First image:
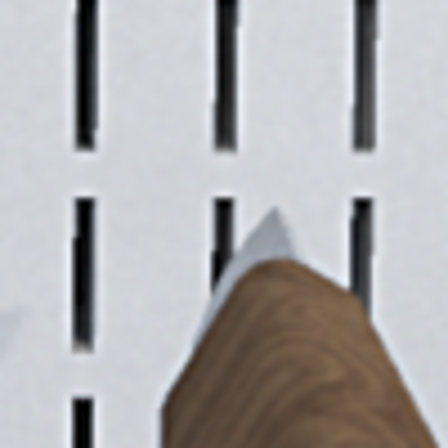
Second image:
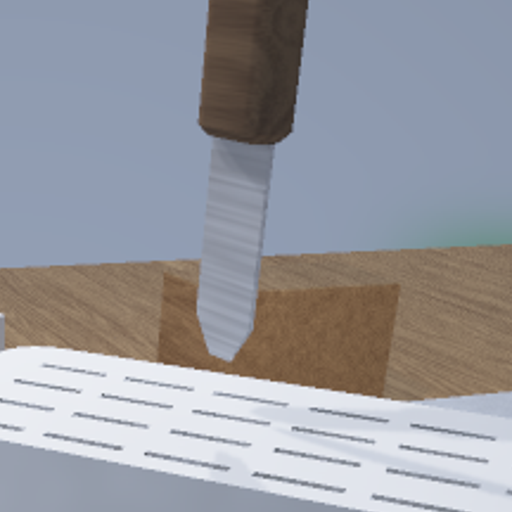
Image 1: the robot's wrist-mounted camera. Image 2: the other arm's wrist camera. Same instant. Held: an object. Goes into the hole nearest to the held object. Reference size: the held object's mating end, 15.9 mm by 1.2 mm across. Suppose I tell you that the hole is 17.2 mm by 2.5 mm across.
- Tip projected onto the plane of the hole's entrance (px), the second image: [214, 414]
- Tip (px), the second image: [220, 357]
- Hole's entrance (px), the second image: [231, 417]
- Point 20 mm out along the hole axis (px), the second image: [241, 326]
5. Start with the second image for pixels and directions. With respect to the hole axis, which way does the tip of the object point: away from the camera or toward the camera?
Away
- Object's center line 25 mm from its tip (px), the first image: [248, 316]
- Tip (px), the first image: [234, 262]
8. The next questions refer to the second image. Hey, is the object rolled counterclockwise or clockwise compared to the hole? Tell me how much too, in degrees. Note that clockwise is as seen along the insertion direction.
Clockwise, 30 deg
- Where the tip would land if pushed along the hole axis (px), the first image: [222, 241]
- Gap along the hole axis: 13 mm
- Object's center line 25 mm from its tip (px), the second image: [232, 239]
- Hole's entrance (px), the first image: [222, 275]
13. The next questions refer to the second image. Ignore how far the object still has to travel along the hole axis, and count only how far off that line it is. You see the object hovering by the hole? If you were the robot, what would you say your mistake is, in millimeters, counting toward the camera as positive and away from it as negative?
-1 mm
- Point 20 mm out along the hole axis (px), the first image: [242, 313]
